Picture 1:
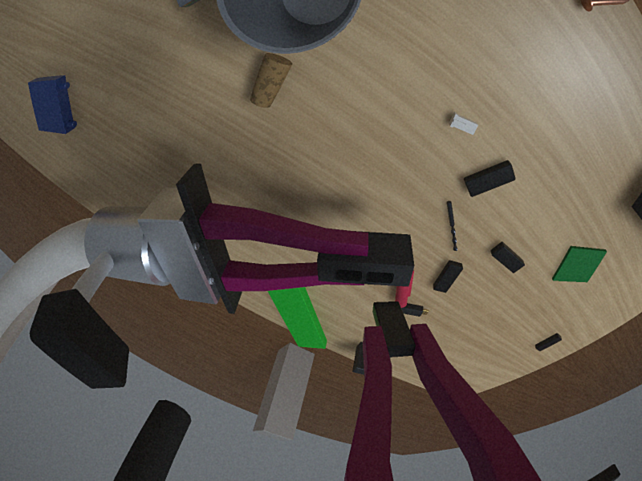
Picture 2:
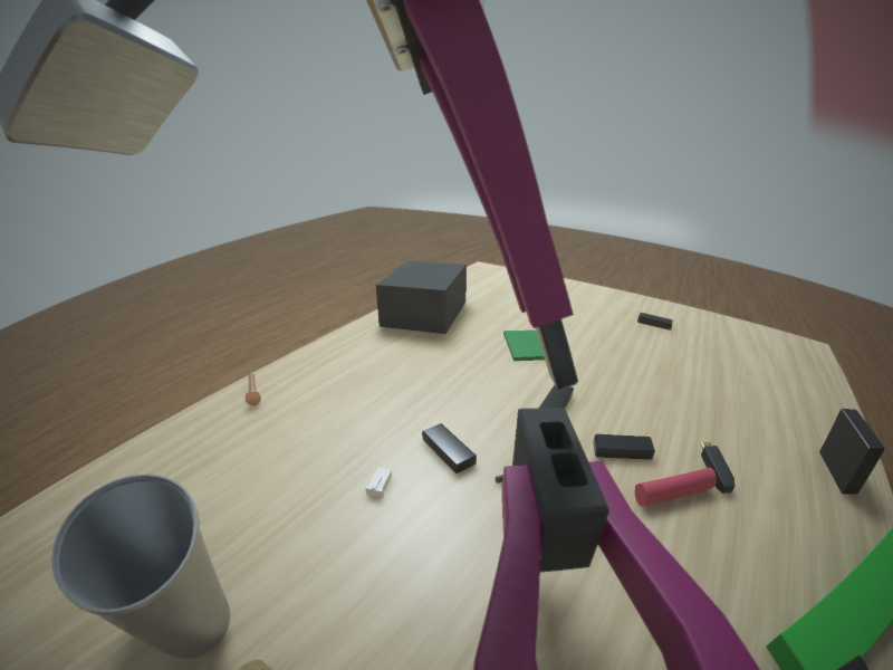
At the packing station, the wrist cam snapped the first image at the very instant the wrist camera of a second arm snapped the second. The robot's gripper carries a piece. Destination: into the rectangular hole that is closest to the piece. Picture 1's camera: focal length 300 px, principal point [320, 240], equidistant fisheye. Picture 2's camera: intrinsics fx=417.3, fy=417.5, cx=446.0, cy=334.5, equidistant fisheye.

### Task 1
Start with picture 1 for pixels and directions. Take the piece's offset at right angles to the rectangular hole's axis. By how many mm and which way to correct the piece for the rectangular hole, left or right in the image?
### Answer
3.1 mm left

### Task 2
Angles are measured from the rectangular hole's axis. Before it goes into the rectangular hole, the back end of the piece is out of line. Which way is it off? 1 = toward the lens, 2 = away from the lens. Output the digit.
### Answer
1

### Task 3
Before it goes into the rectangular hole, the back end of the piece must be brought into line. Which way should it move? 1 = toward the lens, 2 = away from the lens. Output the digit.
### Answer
2

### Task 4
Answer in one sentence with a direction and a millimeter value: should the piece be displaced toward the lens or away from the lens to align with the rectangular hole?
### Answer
It should be displaced 1.5 mm toward the lens.

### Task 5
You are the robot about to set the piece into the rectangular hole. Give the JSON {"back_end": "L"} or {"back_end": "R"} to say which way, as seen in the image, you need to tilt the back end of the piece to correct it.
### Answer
{"back_end": "L"}

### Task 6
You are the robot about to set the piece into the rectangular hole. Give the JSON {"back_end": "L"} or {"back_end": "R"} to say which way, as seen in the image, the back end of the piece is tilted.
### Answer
{"back_end": "R"}
